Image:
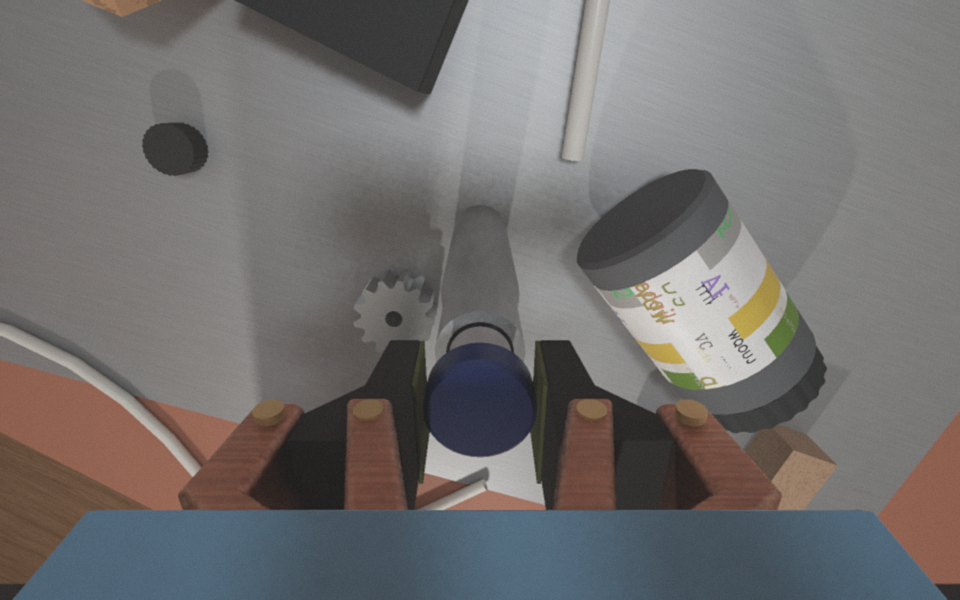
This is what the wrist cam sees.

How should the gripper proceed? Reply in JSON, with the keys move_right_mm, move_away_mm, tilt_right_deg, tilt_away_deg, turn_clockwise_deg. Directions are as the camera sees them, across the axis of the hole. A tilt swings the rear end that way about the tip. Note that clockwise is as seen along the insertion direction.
{"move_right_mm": 0.0, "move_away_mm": 0.2, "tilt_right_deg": 0, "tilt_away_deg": 0, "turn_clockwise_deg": 0}
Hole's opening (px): (480, 353)
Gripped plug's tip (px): (480, 354)
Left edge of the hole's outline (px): (446, 353)
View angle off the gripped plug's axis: 27°
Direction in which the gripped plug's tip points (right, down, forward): [0.00, -0.36, 0.93]
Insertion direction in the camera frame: [0.00, -0.36, 0.93]
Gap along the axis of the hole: 1.3 mm
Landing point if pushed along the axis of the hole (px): (480, 352)
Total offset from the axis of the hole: 0.2 mm
